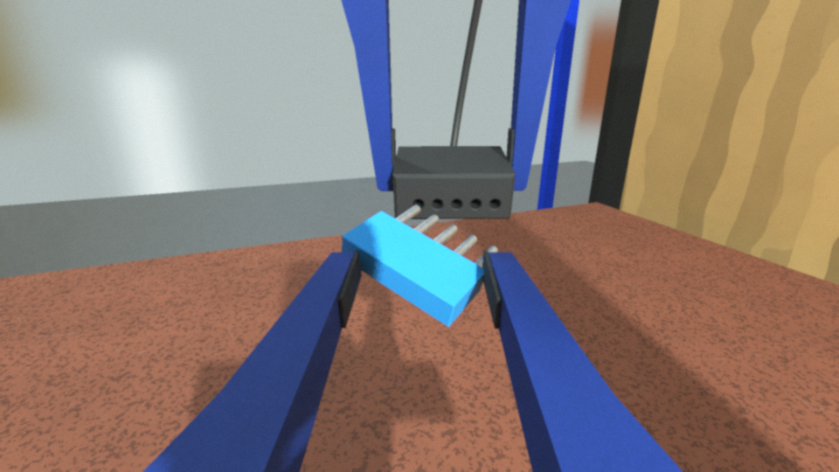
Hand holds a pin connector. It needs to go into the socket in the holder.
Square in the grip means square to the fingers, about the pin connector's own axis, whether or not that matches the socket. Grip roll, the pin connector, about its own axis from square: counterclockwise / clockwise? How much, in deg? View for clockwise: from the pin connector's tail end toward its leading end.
clockwise, 11°
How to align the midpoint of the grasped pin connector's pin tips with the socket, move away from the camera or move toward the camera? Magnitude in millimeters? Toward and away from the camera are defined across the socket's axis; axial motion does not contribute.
away, 4.3 mm
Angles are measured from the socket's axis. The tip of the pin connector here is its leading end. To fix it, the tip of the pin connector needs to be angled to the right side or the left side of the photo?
It needs to be angled to the left side.
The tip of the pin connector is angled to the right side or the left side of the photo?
It is angled to the right side.
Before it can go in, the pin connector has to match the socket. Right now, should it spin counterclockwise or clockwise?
counterclockwise
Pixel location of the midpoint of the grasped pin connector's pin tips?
[453, 228]
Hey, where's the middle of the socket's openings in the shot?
[456, 204]
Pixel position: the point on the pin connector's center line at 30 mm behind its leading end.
[402, 272]
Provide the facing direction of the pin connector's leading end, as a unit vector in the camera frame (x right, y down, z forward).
[0.57, -0.45, 0.69]
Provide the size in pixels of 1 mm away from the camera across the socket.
2.2
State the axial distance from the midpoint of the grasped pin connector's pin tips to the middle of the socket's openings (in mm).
28.7 mm
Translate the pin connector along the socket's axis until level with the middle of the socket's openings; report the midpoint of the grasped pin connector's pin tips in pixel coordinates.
[449, 195]
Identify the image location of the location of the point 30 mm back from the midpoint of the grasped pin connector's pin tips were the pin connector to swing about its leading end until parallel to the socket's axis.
[459, 277]
